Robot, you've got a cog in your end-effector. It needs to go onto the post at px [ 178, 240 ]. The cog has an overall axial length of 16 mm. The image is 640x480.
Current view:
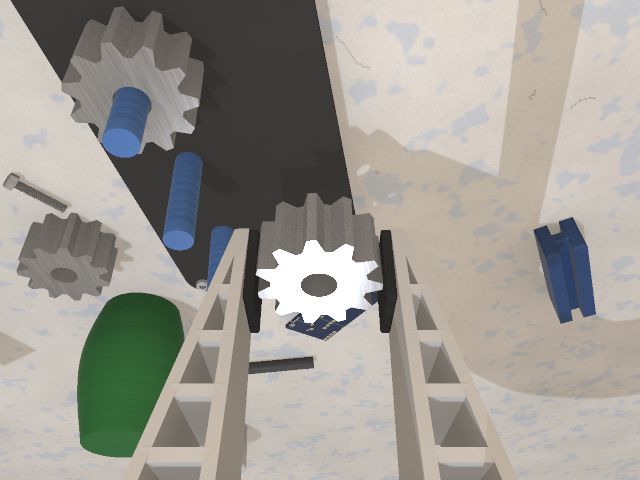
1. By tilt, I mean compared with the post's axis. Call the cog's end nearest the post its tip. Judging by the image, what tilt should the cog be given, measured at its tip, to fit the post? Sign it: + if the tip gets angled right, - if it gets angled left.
-4°

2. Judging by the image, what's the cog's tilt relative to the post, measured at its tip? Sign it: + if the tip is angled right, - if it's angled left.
4°

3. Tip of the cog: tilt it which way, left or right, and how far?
4° to the left

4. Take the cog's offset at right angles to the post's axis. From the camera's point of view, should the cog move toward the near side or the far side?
Toward the far side.

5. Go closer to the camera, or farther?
Farther.

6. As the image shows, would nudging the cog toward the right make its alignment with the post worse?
Yes

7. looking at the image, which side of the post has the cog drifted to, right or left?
right

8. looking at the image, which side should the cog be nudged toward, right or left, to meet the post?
left

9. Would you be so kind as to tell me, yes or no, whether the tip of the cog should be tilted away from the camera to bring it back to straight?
No

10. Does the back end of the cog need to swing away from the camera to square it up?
Yes

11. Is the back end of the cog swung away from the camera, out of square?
No
